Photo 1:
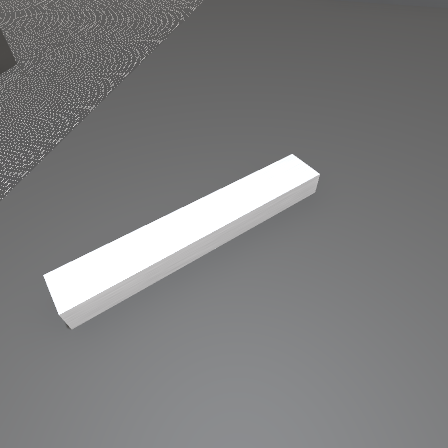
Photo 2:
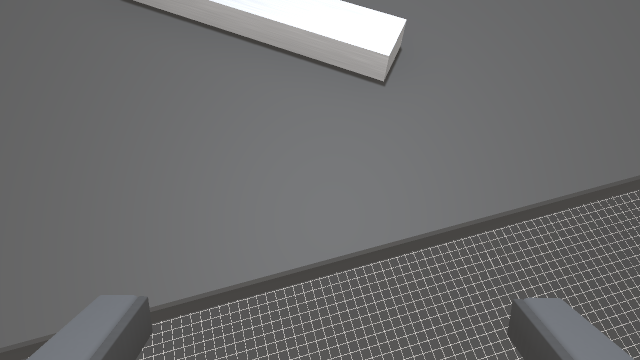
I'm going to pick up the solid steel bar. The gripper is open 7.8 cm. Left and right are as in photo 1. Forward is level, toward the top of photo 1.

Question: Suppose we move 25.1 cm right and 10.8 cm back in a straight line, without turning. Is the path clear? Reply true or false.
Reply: true
